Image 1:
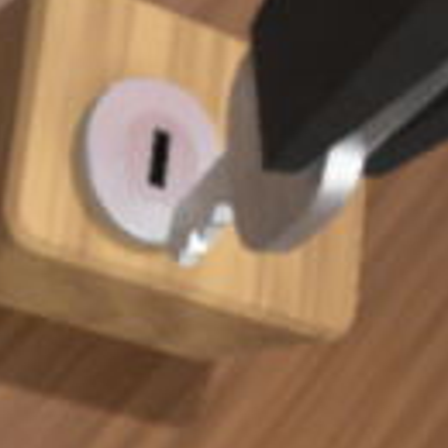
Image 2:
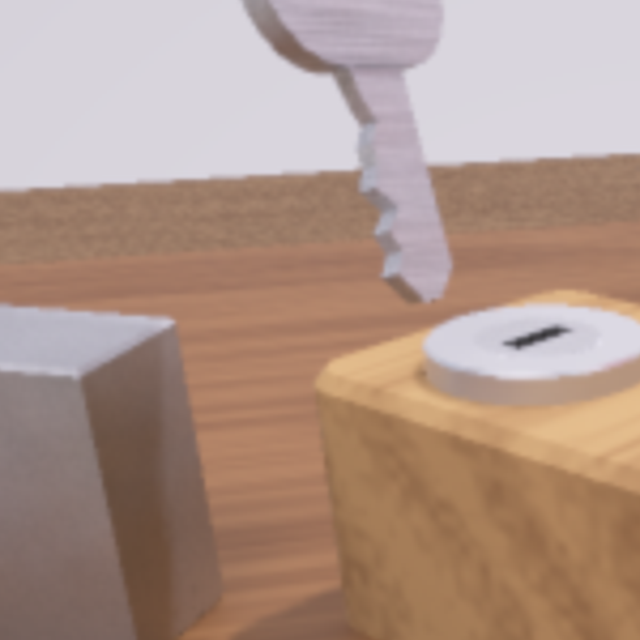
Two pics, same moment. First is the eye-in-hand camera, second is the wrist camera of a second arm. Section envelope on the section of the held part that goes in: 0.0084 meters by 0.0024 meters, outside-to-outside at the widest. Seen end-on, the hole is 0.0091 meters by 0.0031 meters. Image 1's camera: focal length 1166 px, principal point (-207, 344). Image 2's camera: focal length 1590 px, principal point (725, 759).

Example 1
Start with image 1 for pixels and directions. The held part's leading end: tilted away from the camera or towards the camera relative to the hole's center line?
away

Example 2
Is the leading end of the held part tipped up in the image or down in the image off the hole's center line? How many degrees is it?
down, 16 deg

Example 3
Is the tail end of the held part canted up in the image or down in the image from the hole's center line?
up

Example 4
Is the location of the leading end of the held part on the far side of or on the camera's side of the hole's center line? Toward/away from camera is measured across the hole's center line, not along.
camera's side

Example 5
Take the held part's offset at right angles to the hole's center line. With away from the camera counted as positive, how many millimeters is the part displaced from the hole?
-8.8 mm

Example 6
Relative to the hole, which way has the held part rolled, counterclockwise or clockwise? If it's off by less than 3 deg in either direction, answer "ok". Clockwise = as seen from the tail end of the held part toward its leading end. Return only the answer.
counterclockwise

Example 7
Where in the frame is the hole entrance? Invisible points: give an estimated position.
(159, 158)

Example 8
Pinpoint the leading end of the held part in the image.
(176, 246)

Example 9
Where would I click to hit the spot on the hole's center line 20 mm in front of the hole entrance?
(258, 118)

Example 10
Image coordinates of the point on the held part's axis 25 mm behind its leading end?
(249, 169)

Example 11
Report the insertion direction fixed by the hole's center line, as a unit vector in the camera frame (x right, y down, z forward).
[-0.37, 0.12, 0.92]

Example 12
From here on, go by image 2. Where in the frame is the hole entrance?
(537, 337)

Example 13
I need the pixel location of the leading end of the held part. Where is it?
(424, 301)

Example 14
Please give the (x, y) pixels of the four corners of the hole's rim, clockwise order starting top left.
(499, 344), (555, 325), (575, 330), (519, 349)

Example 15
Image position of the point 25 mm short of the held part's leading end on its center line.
(359, 48)

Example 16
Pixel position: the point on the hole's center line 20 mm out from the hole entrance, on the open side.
(526, 150)

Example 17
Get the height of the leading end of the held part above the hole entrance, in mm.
7.3 mm

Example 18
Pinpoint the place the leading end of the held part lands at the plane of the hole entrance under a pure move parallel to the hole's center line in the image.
(430, 370)

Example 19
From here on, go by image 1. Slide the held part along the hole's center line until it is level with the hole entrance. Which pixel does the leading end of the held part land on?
(142, 256)

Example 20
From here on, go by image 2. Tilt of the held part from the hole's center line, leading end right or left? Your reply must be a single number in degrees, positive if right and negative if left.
10

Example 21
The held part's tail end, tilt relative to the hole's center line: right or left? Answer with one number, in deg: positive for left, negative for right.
10

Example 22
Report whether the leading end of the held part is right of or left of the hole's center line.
left

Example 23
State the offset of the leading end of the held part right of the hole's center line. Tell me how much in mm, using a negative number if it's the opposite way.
-11.8
